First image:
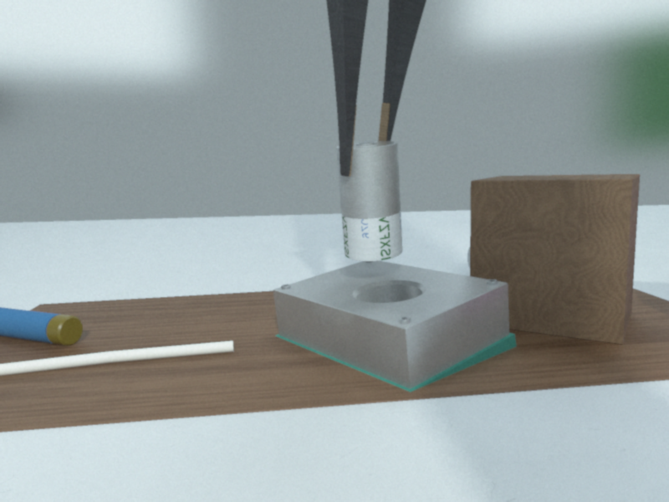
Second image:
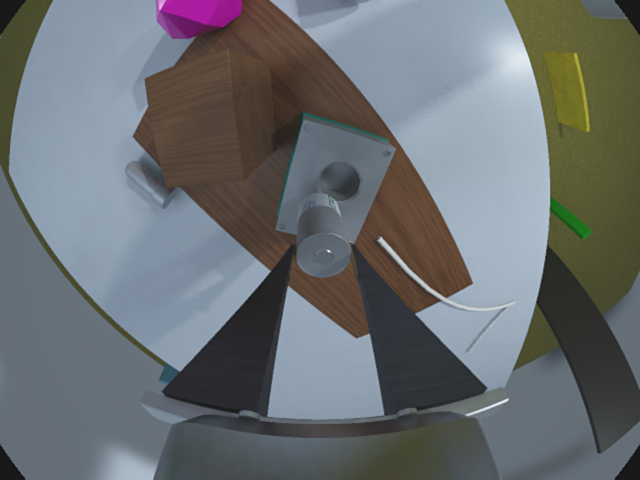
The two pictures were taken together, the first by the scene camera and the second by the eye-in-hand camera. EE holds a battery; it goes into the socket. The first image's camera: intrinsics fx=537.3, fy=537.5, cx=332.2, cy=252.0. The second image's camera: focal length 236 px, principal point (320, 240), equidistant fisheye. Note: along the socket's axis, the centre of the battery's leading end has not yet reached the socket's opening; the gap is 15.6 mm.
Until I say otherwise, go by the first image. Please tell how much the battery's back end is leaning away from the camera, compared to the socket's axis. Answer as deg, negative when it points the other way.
-4

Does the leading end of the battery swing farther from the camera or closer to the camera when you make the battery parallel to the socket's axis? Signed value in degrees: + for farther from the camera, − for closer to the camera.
-4

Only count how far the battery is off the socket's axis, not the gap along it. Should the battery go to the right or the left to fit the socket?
It should go to the right.

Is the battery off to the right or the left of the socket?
It's off to the left.

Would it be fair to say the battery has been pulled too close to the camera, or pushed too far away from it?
pushed
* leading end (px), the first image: (373, 252)
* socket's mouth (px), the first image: (388, 290)
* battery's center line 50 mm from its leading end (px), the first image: (368, 164)
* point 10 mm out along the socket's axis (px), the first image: (387, 272)
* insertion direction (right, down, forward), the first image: [0.10, 0.97, 0.22]
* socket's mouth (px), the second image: (339, 183)
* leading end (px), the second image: (318, 211)
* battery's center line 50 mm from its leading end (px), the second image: (322, 246)
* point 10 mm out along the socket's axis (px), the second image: (340, 188)
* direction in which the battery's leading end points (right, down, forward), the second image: [-0.06, -0.54, 0.84]
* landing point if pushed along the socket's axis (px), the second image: (318, 203)
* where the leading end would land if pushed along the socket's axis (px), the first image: (375, 278)

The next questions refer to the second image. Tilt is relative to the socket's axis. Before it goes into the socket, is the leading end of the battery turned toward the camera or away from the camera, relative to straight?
away
